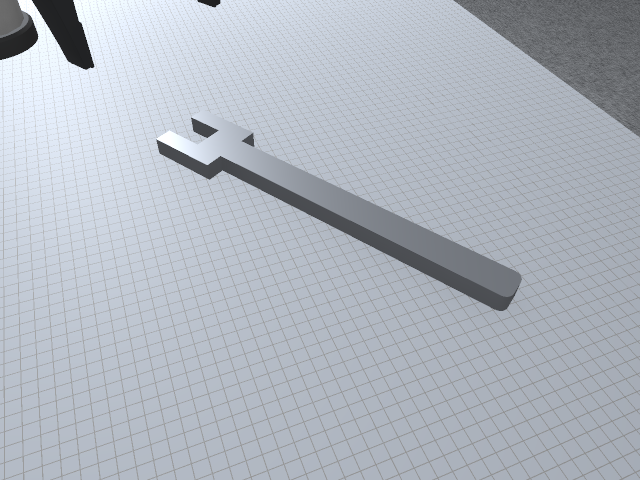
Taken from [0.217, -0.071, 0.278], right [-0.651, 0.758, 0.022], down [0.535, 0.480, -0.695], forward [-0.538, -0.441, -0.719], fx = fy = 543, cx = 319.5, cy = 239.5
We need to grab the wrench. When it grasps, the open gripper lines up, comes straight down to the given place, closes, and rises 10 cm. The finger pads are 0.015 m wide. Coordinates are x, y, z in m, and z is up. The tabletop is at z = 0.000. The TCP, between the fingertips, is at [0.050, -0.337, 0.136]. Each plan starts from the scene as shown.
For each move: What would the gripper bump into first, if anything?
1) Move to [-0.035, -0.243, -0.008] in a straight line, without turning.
The table
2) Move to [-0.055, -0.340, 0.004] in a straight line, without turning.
The wrench
